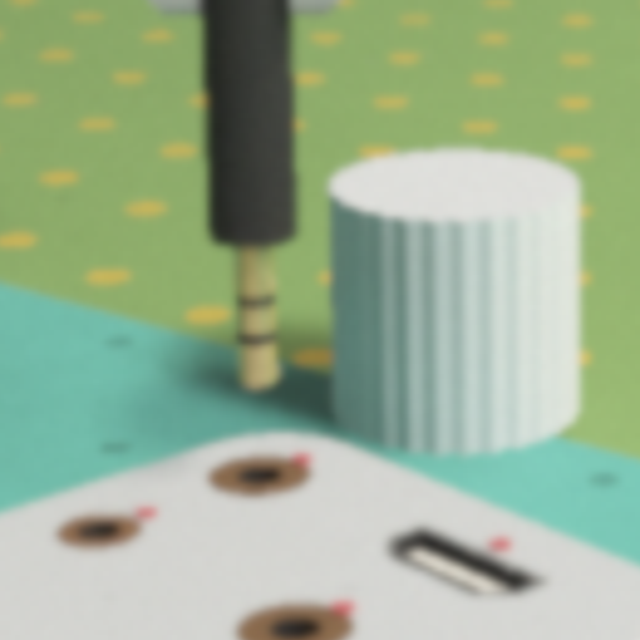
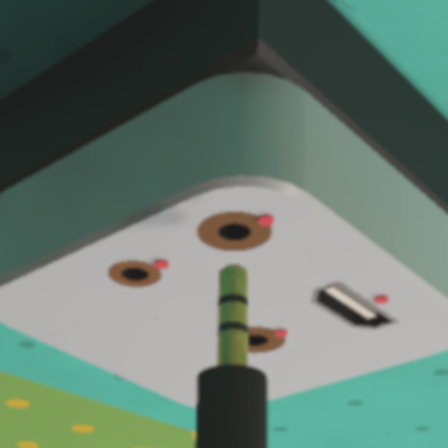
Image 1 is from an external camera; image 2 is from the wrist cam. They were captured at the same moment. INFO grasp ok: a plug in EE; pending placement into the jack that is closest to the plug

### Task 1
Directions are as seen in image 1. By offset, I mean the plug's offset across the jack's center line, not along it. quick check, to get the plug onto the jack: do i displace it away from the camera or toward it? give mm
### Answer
toward the camera, 4 mm
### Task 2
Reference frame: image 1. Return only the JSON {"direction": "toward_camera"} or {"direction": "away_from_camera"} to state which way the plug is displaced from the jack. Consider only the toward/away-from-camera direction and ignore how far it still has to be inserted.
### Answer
{"direction": "away_from_camera"}
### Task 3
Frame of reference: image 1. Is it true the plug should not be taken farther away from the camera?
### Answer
Yes
